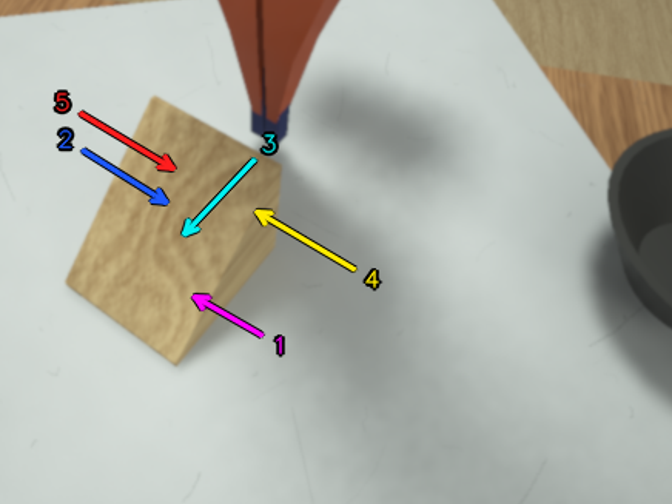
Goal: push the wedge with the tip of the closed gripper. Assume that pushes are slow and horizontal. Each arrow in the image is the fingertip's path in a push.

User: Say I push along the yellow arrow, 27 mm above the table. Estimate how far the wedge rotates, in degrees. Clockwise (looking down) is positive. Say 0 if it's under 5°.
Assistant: -11
